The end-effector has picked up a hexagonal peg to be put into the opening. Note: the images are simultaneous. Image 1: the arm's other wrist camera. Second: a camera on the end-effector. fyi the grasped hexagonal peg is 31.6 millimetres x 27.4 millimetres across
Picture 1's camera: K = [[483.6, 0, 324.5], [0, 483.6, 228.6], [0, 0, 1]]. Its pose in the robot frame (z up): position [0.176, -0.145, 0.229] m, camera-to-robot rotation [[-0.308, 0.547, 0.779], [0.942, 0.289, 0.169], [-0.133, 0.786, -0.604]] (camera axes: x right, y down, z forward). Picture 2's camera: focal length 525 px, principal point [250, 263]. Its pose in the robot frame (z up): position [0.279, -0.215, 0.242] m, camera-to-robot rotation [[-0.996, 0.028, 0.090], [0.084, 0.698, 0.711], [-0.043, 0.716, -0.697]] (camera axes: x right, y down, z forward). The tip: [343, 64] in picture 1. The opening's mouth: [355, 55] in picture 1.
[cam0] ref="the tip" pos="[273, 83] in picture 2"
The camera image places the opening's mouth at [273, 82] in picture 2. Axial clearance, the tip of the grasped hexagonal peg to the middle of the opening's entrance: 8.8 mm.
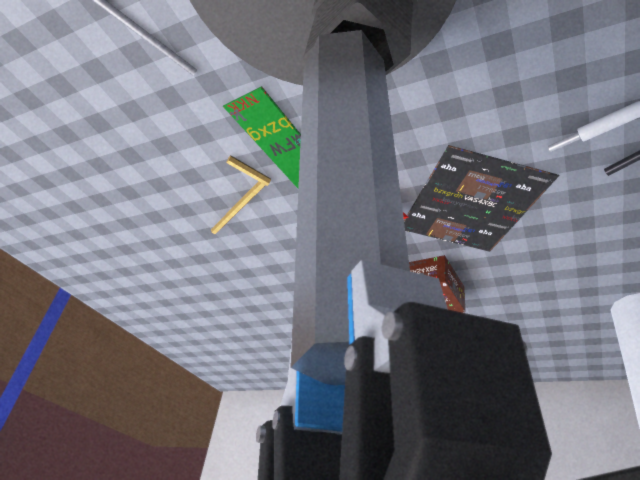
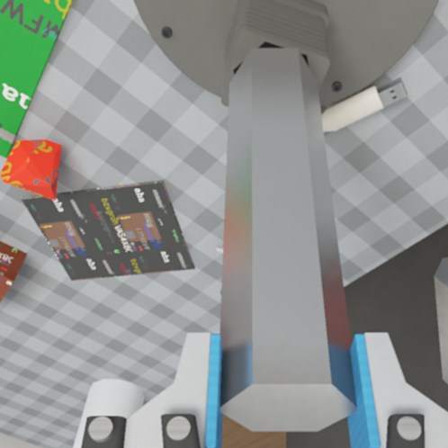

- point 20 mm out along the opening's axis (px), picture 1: [350, 85]
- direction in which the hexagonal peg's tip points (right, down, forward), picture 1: [0.00, -0.80, 0.60]
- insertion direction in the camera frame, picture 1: [0.13, -0.79, 0.60]
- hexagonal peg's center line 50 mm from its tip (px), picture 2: [277, 180]
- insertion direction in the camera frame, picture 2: [0.04, -0.72, 0.70]
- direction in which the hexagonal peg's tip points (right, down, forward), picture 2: [0.00, -0.80, 0.60]
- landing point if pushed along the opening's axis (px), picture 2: [273, 71]
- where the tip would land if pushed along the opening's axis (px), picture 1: [345, 51]
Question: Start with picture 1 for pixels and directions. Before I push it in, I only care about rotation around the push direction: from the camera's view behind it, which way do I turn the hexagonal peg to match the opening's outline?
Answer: Clockwise
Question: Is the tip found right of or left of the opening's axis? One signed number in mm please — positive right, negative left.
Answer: -4
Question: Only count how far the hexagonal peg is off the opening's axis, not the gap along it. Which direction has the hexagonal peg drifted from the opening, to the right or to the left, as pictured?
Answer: It has drifted to the left.
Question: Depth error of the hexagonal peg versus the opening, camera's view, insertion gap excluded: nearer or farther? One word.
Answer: nearer
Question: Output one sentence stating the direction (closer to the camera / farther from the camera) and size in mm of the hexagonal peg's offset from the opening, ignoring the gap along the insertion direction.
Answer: The hexagonal peg is 1 mm closer to the camera.
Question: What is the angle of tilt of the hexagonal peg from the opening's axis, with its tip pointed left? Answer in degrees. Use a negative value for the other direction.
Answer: 8
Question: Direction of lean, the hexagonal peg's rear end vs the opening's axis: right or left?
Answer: right
